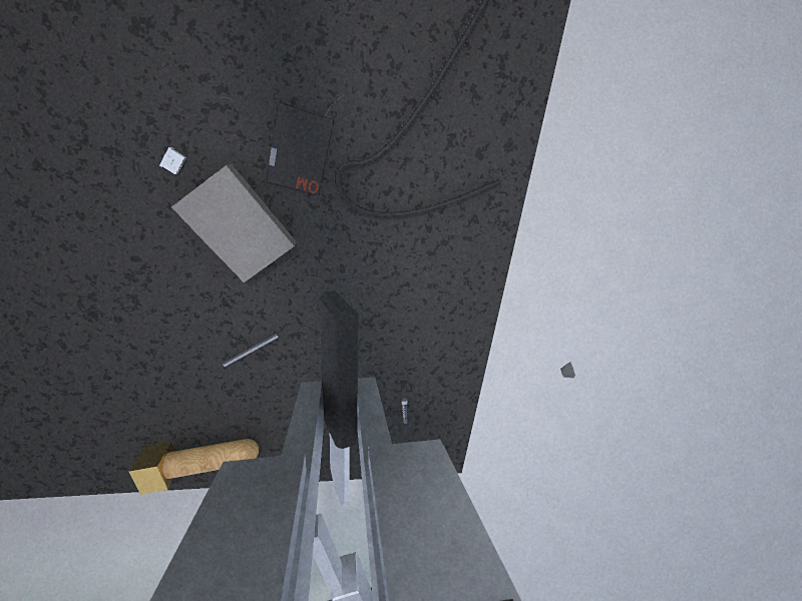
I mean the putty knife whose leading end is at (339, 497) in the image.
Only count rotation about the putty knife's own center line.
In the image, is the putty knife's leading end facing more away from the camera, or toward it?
away
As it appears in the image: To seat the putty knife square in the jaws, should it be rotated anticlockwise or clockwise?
clockwise
